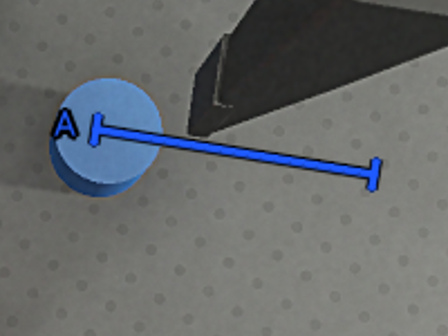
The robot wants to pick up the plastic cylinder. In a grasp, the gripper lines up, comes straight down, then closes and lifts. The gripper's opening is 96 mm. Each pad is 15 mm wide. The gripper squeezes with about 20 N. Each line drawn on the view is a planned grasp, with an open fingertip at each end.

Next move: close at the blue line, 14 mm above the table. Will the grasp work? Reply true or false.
false
